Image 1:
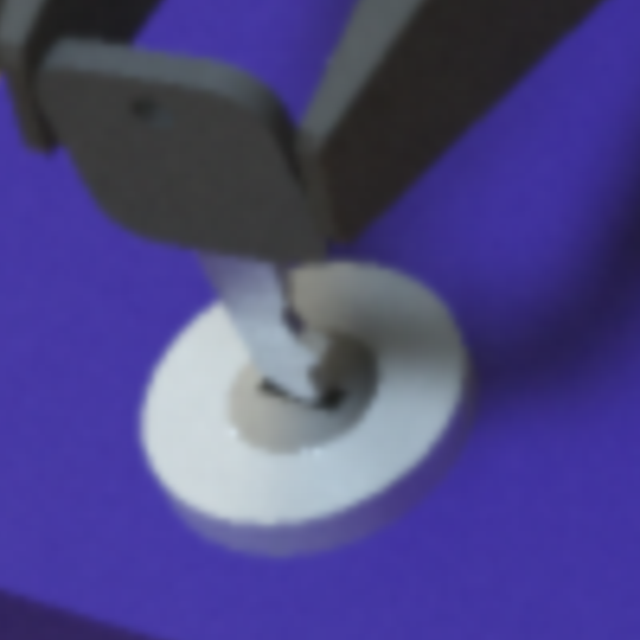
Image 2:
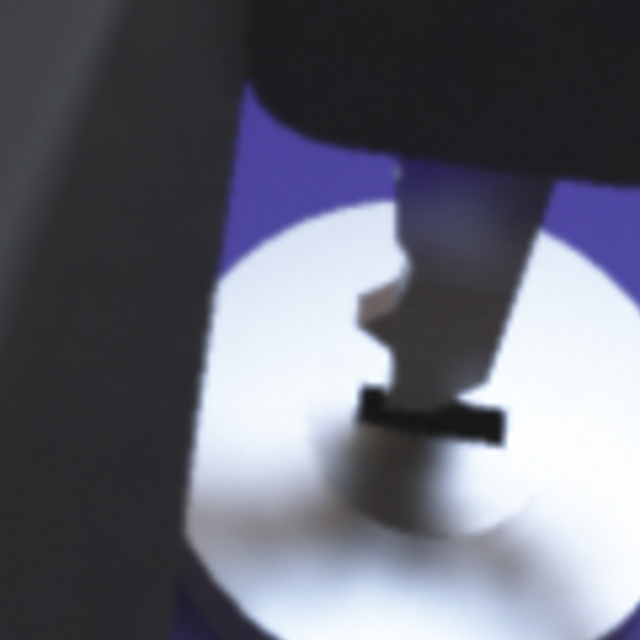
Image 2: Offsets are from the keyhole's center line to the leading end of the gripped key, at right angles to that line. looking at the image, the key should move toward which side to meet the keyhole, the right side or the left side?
the right side

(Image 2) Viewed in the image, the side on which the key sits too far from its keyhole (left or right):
Left

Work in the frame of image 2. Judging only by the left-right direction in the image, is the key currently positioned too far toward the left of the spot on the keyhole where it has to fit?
Yes

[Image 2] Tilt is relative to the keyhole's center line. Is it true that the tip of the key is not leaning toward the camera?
No

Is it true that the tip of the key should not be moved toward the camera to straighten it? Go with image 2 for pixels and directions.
Yes

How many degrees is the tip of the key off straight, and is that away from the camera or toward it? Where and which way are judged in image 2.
2°, toward the camera

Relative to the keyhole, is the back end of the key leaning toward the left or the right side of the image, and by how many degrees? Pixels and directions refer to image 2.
Toward the right side, 2 degrees

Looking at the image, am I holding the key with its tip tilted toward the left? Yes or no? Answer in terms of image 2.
Yes

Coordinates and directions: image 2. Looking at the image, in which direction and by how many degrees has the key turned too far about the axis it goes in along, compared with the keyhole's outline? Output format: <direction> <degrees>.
counterclockwise 5

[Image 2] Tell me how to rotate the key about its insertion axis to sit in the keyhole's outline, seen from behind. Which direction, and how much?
Clockwise, 5 degrees
